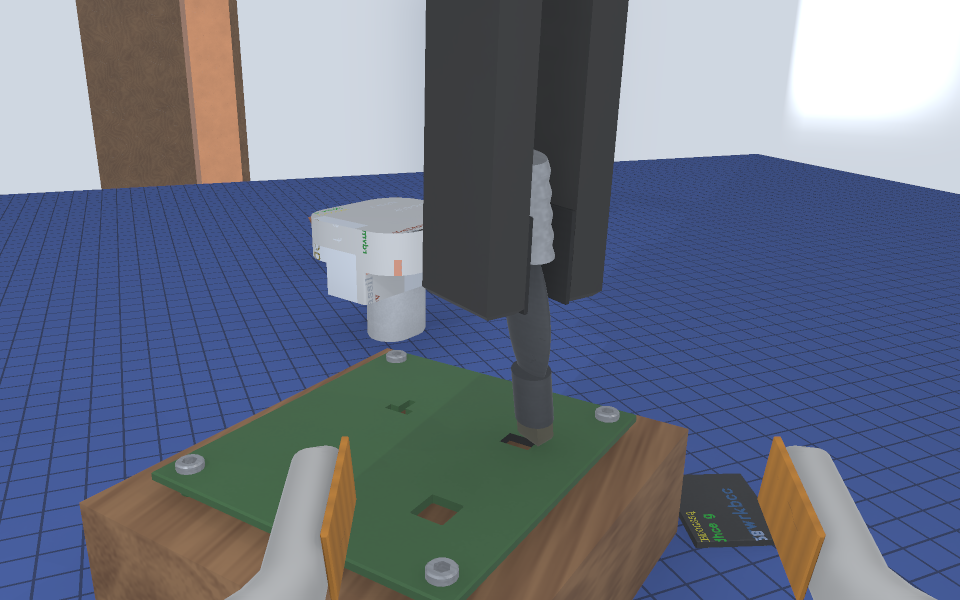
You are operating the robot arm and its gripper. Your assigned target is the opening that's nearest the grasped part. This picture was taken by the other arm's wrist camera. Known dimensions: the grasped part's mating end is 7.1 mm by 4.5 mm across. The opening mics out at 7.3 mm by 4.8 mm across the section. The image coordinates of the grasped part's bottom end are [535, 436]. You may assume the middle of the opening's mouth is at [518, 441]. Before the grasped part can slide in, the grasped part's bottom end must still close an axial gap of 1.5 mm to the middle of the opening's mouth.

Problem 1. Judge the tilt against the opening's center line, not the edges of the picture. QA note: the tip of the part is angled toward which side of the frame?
Right

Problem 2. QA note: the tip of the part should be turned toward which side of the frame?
Left

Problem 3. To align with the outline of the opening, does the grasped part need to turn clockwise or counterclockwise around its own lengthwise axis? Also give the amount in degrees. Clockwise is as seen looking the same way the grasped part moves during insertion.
21 deg counterclockwise

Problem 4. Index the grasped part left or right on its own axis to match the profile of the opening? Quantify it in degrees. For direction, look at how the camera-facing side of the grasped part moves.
21 deg right

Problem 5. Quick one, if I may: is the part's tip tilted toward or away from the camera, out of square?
Away

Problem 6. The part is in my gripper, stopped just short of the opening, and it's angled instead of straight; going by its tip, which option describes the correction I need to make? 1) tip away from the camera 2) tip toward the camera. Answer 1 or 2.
2

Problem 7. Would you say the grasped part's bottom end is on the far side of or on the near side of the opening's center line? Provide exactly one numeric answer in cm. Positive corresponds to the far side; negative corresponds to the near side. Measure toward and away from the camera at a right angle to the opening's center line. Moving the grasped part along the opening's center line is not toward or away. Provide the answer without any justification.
0.00

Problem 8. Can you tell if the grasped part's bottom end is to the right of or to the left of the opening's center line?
Right
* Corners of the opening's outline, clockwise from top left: [499, 441], [510, 432], [538, 441], [527, 450]
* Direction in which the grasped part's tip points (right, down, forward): [0.09, 0.88, 0.47]
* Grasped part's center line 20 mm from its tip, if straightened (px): [539, 354]
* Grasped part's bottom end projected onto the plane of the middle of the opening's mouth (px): [535, 442]
